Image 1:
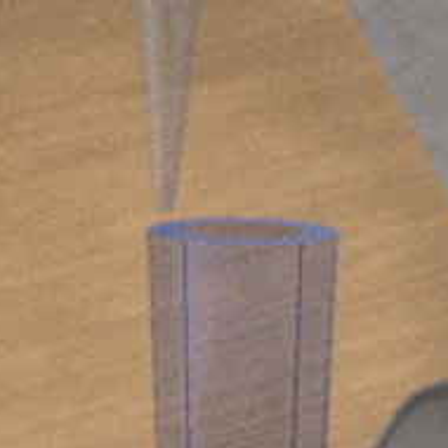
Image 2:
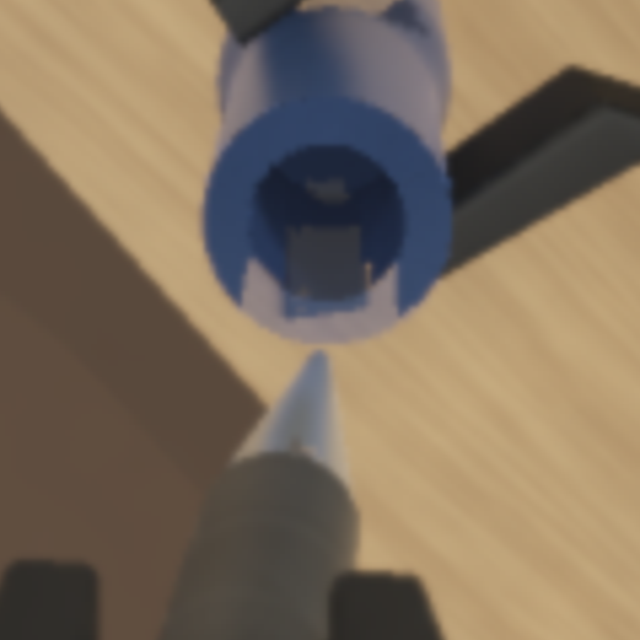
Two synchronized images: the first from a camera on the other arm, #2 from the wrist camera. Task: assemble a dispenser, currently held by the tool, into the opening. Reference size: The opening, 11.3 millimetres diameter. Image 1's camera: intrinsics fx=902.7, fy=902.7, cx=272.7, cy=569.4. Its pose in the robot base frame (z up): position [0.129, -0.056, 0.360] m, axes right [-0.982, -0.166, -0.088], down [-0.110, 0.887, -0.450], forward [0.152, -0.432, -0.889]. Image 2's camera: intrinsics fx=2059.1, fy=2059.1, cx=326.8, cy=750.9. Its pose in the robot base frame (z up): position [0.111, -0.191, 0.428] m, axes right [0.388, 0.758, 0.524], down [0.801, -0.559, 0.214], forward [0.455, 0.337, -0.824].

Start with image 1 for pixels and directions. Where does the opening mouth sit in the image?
[243, 229]
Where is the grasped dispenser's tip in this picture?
[164, 210]
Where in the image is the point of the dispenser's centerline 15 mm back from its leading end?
[166, 35]
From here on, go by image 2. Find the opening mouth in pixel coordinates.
[326, 224]
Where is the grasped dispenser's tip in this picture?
[319, 362]
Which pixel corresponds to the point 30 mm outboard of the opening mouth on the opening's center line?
[319, 366]
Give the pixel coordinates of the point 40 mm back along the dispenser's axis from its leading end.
[263, 596]
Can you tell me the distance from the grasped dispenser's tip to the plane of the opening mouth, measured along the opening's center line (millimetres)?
1 mm
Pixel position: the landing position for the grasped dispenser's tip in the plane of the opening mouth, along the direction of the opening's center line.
[319, 358]
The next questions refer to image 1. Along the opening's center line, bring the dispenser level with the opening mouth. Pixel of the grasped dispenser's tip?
[164, 219]
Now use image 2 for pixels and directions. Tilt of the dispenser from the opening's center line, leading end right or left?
right
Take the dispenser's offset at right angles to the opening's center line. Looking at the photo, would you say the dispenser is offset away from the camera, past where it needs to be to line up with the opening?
Yes
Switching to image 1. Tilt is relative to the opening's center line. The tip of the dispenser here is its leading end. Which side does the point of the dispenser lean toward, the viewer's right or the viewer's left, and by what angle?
The viewer's left, 2°
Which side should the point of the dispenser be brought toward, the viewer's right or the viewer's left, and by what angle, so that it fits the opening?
The viewer's right, 2°
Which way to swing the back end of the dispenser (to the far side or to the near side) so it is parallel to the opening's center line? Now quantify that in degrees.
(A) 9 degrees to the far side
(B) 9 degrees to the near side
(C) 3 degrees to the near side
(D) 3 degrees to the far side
C
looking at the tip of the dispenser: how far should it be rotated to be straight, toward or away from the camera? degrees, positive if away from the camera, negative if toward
+3°
